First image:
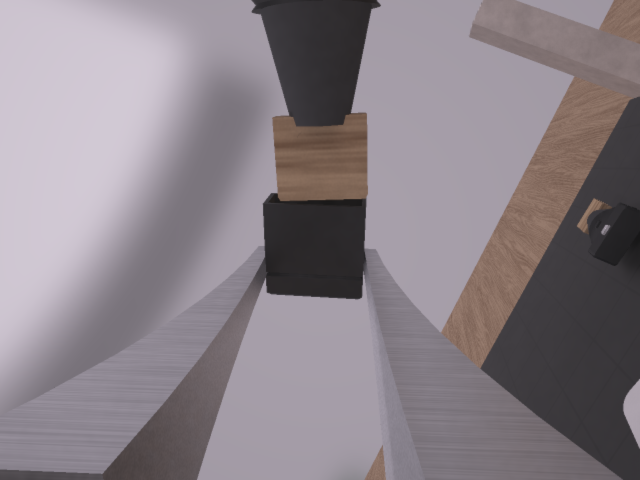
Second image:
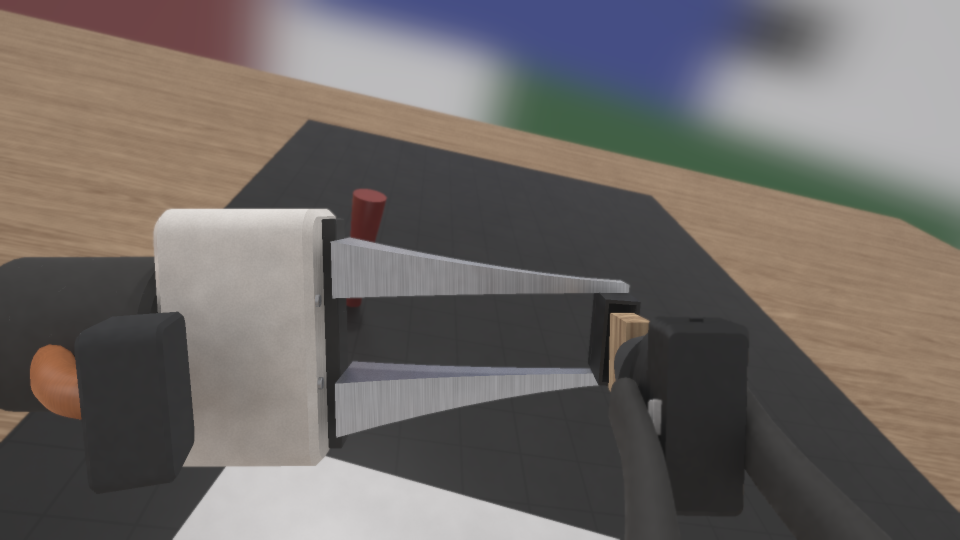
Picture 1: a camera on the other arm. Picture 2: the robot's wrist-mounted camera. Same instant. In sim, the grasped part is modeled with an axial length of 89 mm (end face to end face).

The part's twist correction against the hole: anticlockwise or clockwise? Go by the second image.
The twist correction is clockwise.

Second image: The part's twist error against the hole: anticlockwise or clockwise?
The twist error is anticlockwise.

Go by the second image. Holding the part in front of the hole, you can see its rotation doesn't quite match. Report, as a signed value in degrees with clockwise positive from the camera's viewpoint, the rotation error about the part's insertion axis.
-3.3 degrees

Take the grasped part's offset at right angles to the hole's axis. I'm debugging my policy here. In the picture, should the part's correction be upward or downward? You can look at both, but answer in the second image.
Upward

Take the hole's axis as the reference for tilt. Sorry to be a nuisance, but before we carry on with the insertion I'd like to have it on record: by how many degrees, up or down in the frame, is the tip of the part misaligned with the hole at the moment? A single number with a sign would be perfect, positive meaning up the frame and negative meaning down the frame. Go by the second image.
-2.8°

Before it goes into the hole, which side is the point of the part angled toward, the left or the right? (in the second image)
It's angled toward the left.
